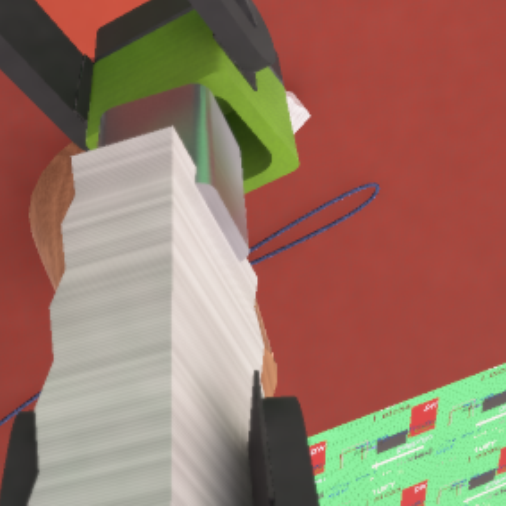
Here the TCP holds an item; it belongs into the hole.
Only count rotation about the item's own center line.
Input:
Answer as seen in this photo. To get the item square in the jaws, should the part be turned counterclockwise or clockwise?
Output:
clockwise
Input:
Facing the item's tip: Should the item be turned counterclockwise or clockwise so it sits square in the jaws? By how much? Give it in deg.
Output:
counterclockwise, 22.1°
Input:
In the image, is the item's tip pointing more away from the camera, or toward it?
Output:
away
